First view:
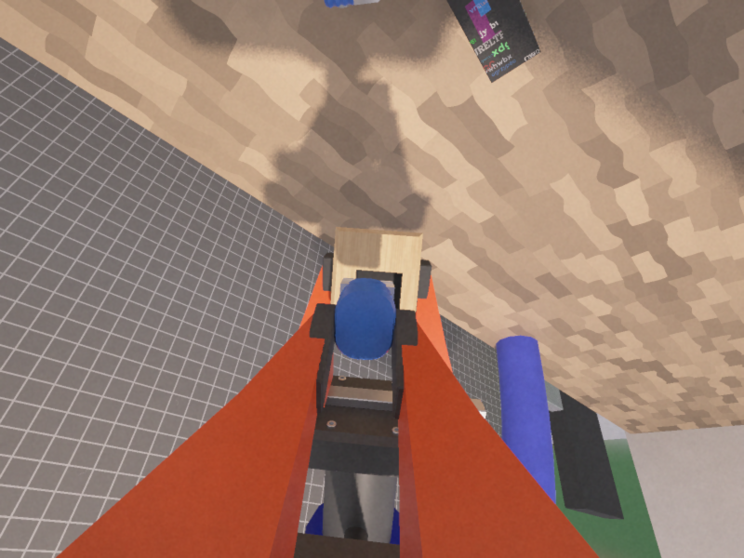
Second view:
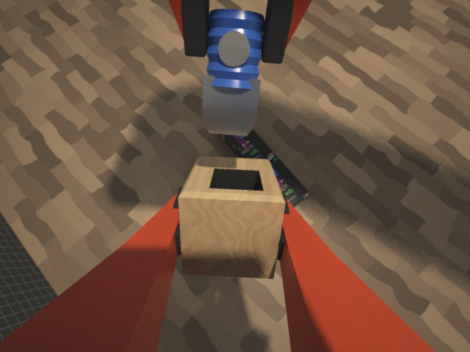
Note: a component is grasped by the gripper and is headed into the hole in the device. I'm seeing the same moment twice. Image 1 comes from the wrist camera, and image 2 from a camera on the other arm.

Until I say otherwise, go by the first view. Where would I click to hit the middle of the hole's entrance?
(377, 294)
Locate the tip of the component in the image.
(366, 300)
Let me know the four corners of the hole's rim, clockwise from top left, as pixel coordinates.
(356, 269), (402, 273), (398, 319), (352, 315)
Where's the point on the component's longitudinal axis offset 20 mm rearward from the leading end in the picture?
(365, 311)
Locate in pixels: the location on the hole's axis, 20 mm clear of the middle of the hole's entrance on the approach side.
(376, 301)
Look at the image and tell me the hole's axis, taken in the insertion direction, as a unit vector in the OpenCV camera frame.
[0.05, -0.10, 0.99]
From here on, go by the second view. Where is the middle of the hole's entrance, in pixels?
(236, 178)
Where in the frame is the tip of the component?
(228, 130)
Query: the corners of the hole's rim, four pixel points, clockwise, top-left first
(214, 168), (259, 170), (263, 191), (209, 188)
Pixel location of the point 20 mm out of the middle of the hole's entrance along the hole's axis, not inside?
(239, 133)
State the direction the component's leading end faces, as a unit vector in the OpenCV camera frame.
[-0.08, 0.91, 0.41]
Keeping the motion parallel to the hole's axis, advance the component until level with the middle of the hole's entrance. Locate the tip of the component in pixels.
(226, 177)
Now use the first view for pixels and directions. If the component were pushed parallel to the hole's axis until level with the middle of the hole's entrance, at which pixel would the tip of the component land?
(368, 292)
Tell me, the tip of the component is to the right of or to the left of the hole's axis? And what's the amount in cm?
0.42 cm left
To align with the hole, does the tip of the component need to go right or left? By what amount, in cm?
0.42 cm right
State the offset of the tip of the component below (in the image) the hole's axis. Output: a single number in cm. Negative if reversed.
-0.06
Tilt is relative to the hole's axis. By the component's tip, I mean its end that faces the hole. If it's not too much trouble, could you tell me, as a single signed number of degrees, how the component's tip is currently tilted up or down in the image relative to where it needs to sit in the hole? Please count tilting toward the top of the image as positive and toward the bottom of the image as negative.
+2°
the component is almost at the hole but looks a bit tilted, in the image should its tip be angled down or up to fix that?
its tip should be angled down.
